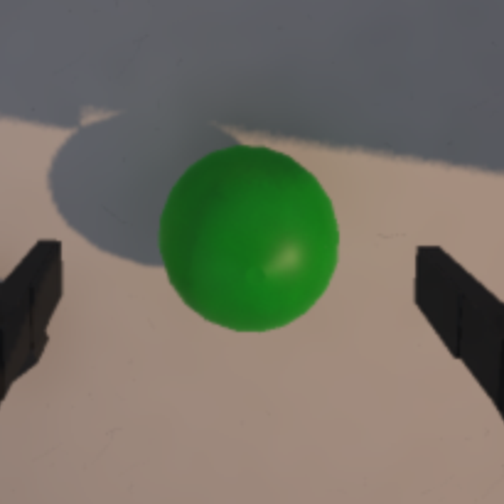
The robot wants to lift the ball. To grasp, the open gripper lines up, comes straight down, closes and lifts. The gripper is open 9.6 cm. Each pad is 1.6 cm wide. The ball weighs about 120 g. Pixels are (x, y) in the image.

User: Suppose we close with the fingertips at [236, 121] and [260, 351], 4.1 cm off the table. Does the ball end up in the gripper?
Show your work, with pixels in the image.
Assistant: Way in: clear.
The fingers overlap it by 3.1 cm from their tips.
Width at the pads: 7.1 cm
Once gripped, the pads press on it about 10° from head-on.
Weight: about 120 g
Center of mass: [247, 235], 0.0 cm horizontally from the middle of where it's gripped
The pads can hold that.
Answer: Yes
